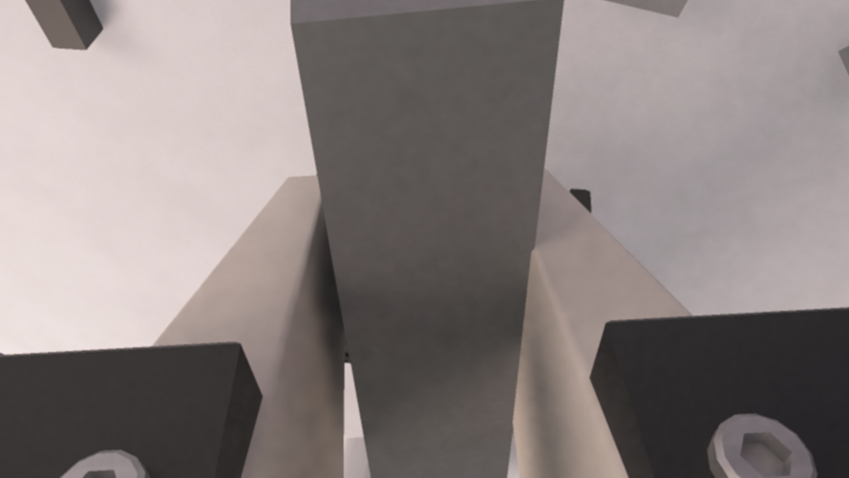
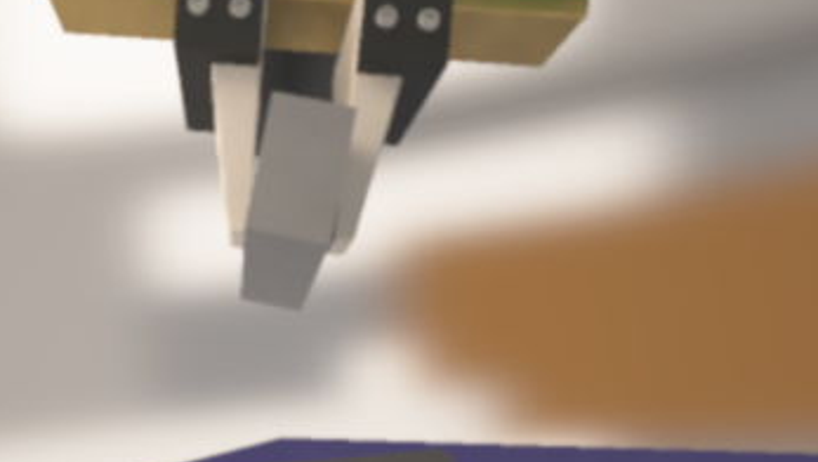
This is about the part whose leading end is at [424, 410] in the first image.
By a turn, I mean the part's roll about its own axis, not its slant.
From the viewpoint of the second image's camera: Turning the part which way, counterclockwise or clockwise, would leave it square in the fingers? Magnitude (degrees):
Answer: 7 degrees counterclockwise
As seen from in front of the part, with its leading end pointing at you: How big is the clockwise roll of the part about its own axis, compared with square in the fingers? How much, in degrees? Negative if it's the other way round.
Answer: 7
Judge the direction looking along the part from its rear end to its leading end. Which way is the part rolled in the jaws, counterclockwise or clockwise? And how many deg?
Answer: 7 degrees counterclockwise
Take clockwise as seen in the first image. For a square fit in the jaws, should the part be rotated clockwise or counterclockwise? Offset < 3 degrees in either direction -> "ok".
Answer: Clockwise
